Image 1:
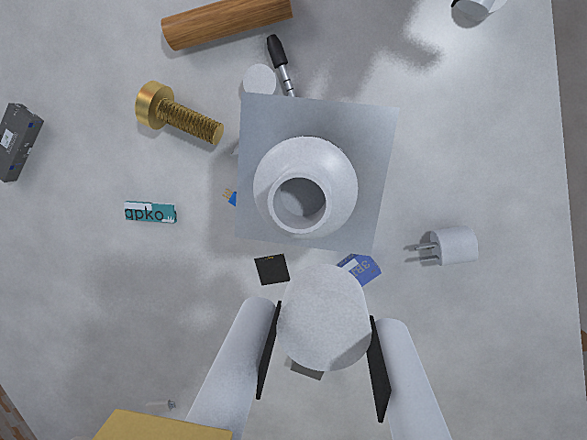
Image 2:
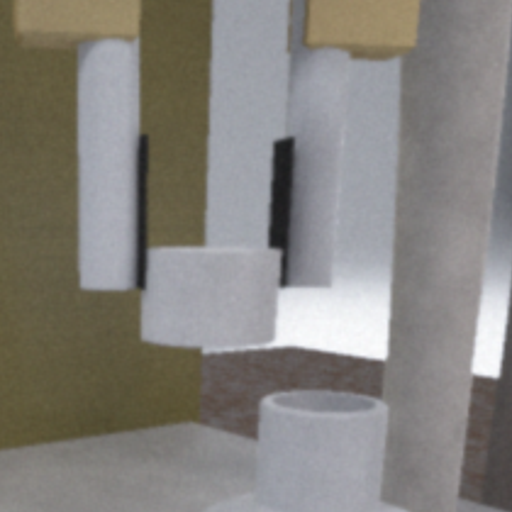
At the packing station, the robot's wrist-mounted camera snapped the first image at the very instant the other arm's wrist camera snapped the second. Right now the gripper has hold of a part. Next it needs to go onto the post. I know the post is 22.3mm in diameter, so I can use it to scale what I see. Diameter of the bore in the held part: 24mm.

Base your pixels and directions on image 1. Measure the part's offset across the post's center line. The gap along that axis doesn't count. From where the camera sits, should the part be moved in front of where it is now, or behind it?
in front
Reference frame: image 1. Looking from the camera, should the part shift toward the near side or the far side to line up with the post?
Near side
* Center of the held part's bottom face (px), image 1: [324, 300]
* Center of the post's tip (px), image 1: [299, 203]
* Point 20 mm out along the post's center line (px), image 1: [292, 220]
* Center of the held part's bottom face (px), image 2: [208, 339]
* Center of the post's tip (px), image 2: [323, 402]
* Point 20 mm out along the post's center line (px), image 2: [332, 285]
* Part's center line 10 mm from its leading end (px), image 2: [209, 288]
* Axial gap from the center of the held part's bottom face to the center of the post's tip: 7.5 mm
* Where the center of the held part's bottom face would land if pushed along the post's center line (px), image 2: [206, 375]
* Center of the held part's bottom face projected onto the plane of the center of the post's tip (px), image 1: [324, 289]
